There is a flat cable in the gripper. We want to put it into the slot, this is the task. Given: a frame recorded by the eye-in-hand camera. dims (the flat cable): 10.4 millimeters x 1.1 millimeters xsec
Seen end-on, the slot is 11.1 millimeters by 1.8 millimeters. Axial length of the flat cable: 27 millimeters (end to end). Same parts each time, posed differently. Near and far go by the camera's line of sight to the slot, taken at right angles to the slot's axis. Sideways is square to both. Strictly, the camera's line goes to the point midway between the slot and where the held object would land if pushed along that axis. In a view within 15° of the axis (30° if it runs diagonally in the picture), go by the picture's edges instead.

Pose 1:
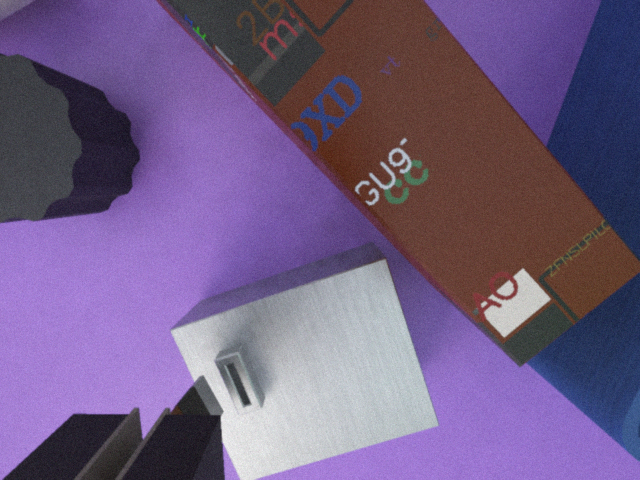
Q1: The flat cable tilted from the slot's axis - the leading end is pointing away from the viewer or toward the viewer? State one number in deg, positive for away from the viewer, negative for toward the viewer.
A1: -6
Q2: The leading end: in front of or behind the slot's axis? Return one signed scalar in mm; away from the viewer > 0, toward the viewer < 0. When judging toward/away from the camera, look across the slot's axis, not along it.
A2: +4.5
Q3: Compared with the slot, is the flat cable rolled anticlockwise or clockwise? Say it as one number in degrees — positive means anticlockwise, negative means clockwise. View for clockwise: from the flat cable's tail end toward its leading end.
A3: +5
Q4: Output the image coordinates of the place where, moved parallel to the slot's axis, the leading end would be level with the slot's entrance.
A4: (212, 393)
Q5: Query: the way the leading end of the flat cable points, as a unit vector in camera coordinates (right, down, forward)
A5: [0.16, -0.24, 0.96]

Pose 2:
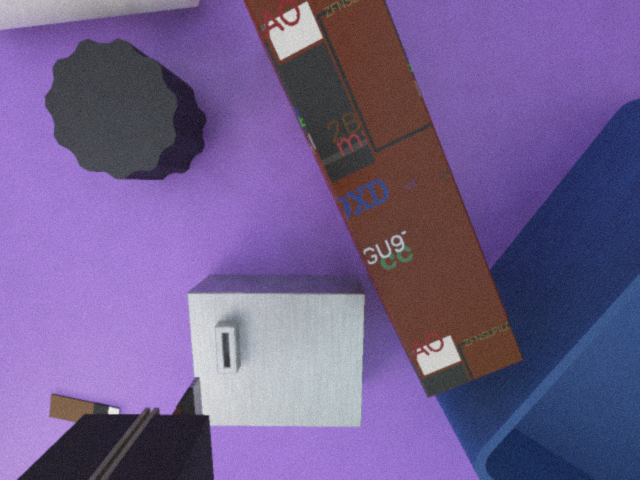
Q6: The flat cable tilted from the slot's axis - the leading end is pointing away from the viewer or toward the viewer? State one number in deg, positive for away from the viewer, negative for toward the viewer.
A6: 0
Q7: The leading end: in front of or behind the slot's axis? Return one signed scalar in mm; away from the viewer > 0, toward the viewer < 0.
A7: 0.0
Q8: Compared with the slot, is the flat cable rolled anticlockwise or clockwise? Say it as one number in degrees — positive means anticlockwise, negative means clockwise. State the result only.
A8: 0
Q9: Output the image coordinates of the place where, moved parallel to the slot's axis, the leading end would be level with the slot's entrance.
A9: (225, 350)
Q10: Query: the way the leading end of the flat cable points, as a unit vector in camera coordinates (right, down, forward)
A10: [0.01, -0.20, 0.98]
